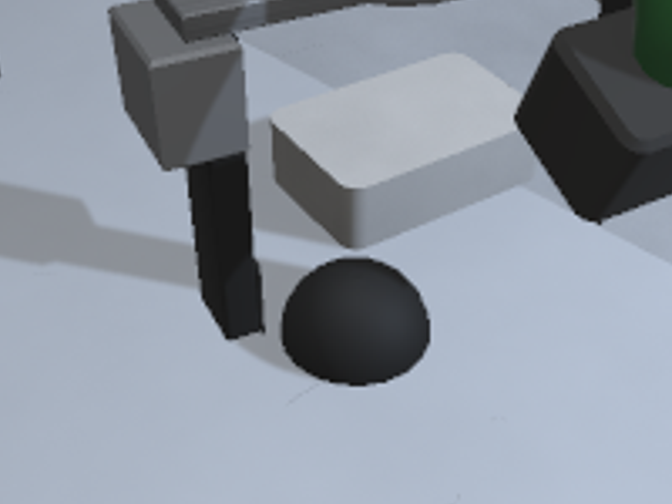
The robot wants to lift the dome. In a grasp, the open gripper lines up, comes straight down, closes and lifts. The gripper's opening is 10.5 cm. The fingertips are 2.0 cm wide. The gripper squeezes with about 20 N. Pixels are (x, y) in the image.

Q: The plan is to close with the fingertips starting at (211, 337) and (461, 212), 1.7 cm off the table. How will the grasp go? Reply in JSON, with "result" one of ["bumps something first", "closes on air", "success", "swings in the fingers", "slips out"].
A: {"result": "slips out"}
